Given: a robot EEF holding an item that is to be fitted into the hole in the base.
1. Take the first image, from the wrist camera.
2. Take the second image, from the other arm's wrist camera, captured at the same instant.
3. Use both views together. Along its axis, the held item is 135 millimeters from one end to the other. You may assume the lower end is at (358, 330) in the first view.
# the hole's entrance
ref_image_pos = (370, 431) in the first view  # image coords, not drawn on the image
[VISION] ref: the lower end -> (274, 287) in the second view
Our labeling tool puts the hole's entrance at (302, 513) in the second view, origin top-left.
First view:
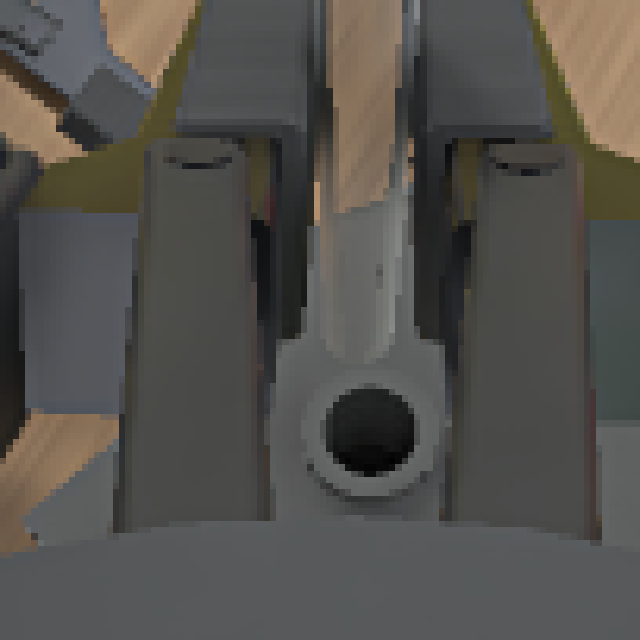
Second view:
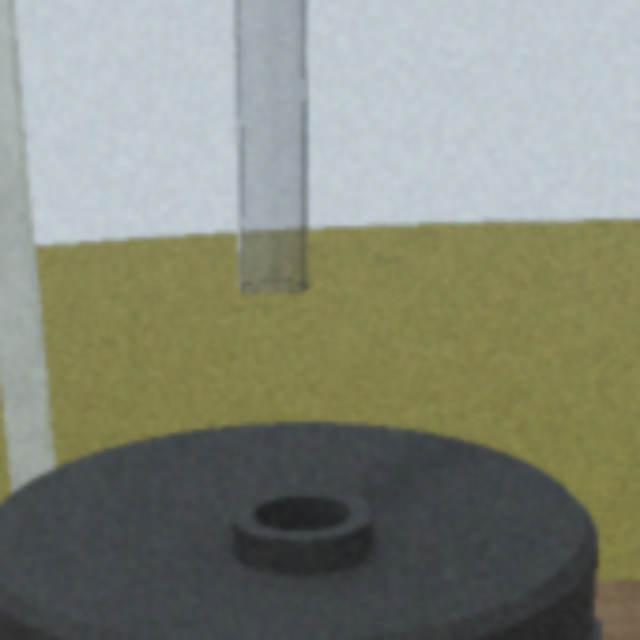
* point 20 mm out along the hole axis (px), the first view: (372, 387)
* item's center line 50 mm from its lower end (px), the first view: (362, 185)
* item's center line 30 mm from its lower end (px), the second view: (270, 33)
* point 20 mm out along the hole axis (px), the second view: (297, 360)
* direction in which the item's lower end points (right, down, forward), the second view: [0.03, 0.90, 0.44]
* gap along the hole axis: 30.1 mm
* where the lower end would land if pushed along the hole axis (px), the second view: (283, 524)
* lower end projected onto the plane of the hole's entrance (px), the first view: (357, 401)
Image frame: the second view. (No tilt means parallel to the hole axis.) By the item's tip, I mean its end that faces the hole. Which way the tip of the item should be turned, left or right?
It should be turned to the right.
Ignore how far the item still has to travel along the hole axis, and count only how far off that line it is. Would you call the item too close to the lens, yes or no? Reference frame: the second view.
Yes
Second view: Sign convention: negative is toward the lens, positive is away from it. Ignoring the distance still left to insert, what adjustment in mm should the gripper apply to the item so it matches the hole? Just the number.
3.8
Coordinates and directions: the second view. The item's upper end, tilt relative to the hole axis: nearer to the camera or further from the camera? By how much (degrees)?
further, 1°
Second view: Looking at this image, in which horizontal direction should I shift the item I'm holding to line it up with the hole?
To the right.
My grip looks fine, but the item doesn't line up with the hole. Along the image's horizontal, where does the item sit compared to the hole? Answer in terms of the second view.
To the left of it.
